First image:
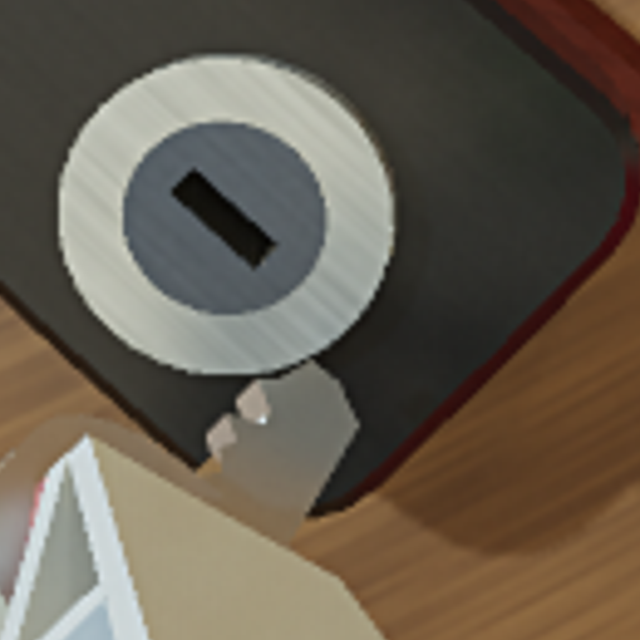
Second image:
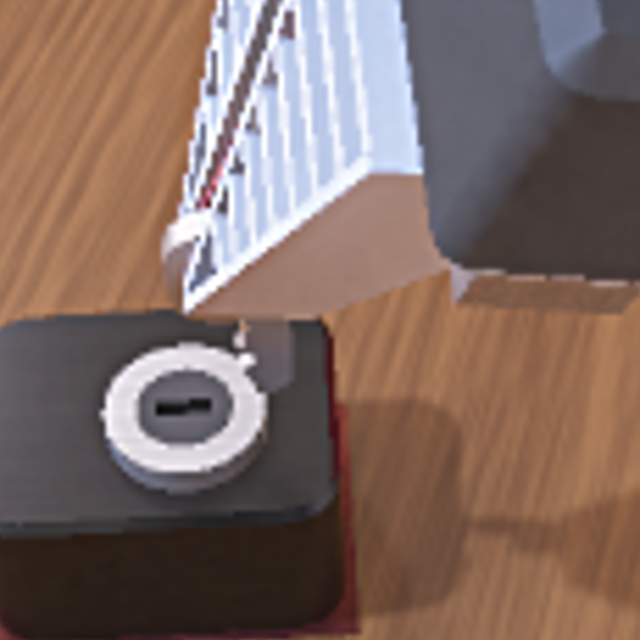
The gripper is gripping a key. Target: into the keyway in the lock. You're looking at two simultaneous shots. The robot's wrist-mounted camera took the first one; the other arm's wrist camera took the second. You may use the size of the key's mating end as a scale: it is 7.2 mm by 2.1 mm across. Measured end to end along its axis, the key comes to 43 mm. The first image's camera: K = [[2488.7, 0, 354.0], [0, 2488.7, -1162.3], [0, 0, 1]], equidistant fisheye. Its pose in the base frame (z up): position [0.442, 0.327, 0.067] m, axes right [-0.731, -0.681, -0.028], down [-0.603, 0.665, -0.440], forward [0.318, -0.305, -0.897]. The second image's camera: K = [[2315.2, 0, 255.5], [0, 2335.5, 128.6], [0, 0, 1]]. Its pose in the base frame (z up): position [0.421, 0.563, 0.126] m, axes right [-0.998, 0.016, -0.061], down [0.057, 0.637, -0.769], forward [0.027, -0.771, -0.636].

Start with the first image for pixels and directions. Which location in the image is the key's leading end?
(314, 381)
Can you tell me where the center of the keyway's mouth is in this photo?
(224, 218)
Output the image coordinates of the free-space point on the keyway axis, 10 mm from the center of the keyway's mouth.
(202, 242)
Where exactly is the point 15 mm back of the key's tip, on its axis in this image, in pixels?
(250, 478)
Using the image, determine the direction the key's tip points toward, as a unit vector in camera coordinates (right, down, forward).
[0.22, 0.20, 0.95]
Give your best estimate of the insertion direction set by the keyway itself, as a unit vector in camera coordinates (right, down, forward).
[0.08, 0.39, 0.92]
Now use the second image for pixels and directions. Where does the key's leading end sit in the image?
(265, 385)
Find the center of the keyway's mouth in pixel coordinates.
(184, 407)
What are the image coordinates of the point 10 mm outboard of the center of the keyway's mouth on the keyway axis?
(178, 358)
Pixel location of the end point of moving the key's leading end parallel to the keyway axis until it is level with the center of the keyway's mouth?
(268, 418)
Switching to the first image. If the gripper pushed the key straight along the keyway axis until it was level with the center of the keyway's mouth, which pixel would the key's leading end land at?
(324, 360)
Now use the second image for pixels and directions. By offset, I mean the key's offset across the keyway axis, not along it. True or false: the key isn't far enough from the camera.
True
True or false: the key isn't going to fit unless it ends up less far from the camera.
False
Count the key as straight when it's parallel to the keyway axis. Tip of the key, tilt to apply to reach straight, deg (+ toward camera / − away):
14°
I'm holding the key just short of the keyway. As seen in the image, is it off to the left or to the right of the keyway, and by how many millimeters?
To the right, 11.0 mm
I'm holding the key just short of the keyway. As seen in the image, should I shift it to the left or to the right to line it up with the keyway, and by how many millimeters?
To the left, 11.0 mm
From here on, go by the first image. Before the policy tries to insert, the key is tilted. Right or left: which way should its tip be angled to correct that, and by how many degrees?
Left, 9 degrees
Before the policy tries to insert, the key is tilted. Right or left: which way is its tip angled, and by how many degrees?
Right, 9 degrees
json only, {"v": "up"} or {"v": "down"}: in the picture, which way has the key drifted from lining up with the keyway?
{"v": "down"}
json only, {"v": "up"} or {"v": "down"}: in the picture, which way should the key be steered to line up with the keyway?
{"v": "up"}
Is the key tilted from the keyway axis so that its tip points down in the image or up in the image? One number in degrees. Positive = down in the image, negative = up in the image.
-11
